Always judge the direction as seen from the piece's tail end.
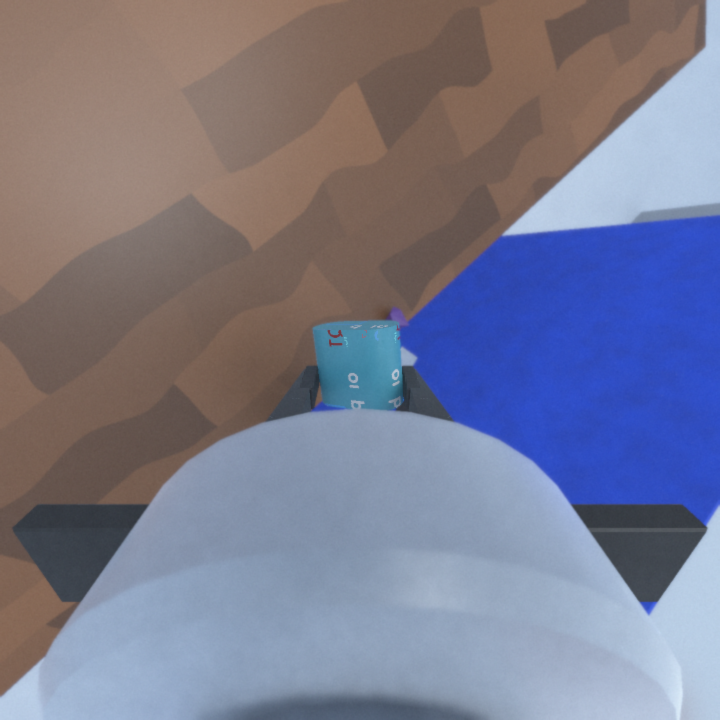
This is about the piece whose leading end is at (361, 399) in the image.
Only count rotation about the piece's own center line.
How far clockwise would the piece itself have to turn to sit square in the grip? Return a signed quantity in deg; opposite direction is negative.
-28.1
